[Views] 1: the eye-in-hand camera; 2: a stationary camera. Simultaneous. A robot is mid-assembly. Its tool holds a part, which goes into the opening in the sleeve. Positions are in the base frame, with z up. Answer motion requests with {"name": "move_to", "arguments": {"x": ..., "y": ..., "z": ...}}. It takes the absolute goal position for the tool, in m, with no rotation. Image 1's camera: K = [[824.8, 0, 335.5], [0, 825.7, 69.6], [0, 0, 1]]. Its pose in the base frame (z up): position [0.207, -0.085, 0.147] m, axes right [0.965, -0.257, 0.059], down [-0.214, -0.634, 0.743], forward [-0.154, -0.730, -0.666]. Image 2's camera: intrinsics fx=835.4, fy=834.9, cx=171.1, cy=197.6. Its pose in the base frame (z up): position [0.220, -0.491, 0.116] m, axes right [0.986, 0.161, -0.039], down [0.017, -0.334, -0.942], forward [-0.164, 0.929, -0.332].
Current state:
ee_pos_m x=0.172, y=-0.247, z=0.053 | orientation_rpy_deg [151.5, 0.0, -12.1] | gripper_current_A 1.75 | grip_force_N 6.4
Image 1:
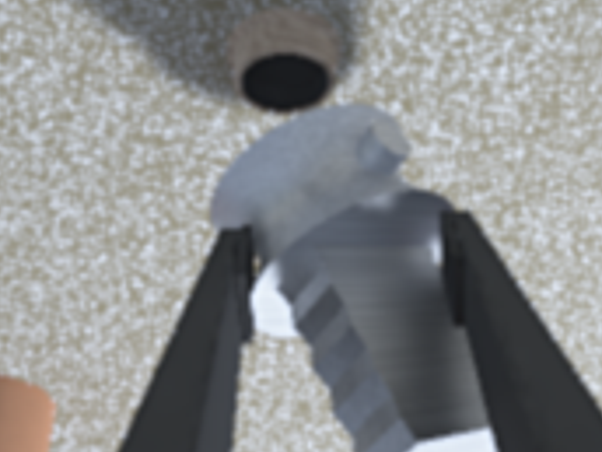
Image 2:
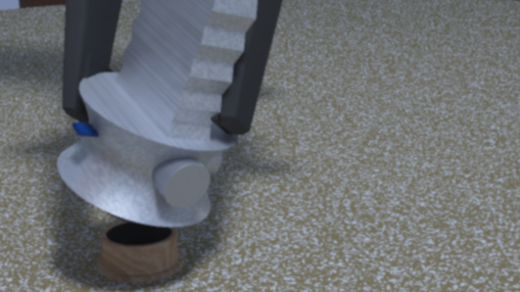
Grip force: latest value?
6.4 N
